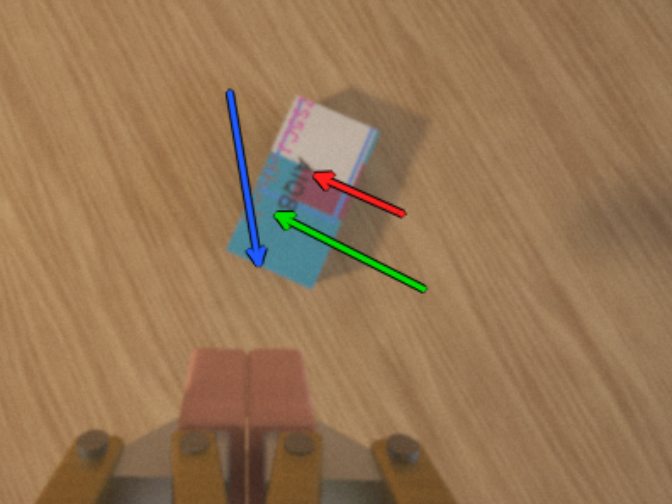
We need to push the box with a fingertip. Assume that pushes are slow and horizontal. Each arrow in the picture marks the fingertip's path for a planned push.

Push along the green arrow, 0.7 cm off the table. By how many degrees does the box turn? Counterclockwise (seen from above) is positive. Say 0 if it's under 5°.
-46
